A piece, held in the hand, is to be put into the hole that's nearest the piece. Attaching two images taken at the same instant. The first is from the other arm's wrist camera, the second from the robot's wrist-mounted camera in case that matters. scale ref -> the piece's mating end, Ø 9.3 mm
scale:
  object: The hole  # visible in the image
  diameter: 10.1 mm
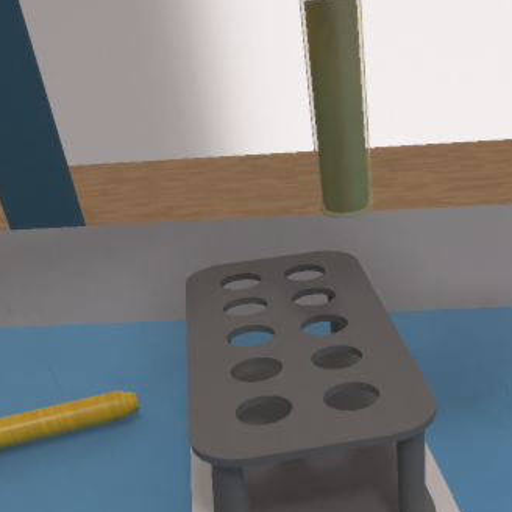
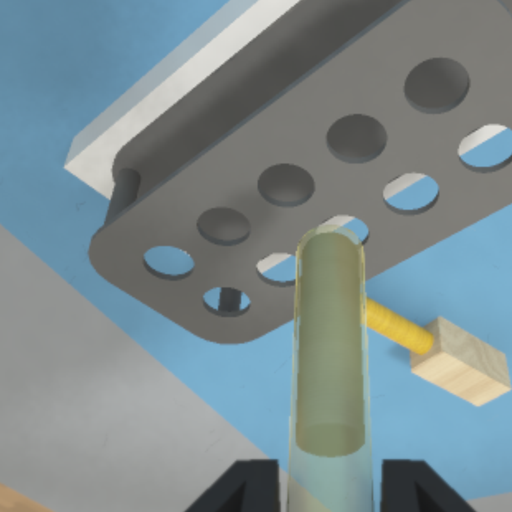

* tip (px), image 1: [346, 211]
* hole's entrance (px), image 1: [336, 357]
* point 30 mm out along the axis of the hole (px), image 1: [320, 195]
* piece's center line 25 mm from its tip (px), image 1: [333, 42]
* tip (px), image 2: [330, 246]
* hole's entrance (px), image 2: [356, 139]
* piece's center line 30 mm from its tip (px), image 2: [330, 437]
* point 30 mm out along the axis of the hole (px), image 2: [361, 276]
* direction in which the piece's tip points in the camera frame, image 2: [0.00, -0.78, 0.62]
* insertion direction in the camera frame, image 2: [0.00, -0.78, 0.62]
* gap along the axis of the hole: 26 mm
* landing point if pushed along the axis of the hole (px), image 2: [330, 128]
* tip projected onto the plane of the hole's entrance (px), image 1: [357, 349]
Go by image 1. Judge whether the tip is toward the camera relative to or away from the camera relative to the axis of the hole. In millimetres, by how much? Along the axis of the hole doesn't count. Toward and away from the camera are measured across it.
away, 3 mm
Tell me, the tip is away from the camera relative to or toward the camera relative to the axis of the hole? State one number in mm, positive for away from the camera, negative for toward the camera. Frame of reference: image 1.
3
